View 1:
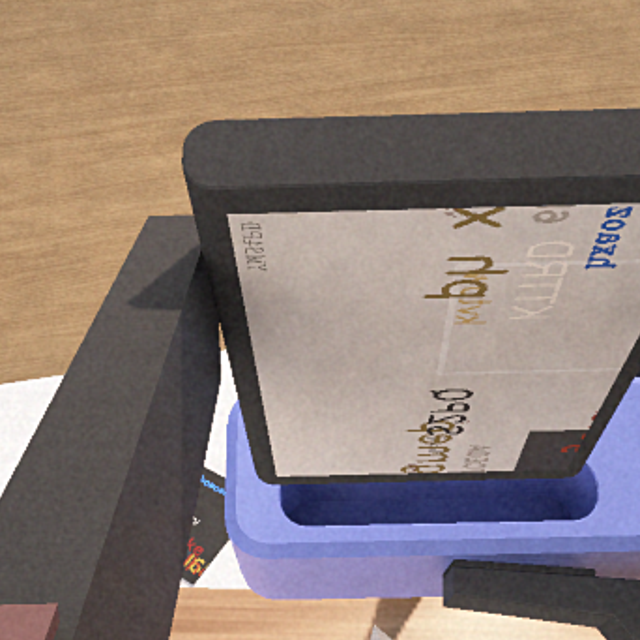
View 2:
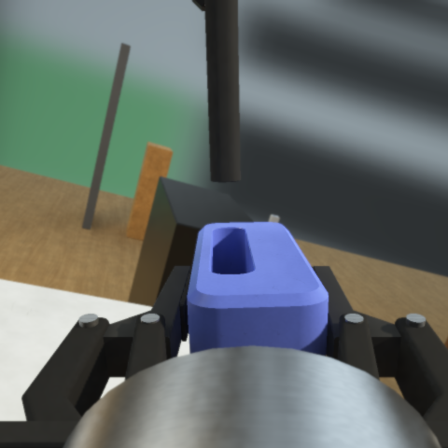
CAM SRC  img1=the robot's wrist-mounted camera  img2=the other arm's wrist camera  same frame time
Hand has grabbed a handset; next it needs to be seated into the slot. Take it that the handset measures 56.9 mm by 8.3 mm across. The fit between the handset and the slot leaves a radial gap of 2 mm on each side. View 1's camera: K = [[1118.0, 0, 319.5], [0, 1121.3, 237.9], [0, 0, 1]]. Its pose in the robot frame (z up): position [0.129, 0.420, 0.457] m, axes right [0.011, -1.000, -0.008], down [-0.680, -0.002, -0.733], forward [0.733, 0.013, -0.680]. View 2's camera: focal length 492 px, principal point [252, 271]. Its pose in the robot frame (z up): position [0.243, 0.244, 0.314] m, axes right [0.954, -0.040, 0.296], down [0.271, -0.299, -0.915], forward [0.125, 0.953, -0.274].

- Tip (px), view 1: [418, 458]
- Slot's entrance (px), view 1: [438, 491]
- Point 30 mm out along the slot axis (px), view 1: [451, 438]
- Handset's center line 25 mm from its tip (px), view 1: [427, 406]
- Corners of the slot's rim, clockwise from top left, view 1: [280, 463], [592, 456], [601, 519], [280, 526]
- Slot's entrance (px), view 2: [230, 246]
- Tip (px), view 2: [224, 172]
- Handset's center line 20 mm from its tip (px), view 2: [223, 107]
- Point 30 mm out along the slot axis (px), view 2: [228, 151]
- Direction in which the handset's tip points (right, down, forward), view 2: [0.01, 0.96, 0.29]
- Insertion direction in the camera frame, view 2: [0.01, 0.96, 0.29]
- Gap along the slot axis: 2.33 cm
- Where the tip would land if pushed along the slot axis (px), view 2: [226, 242]
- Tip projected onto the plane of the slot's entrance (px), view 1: [411, 497]
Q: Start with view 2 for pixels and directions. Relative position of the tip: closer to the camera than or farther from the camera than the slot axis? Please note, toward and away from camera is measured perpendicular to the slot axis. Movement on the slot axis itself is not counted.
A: Farther
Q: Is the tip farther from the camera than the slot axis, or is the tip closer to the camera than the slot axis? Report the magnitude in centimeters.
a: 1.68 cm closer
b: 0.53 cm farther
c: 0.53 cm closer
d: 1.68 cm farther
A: b
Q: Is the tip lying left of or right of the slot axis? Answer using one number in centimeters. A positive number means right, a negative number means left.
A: -0.13
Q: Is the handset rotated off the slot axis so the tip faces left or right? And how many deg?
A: 0°
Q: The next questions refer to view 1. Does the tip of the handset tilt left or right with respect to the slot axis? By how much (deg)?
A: 0°
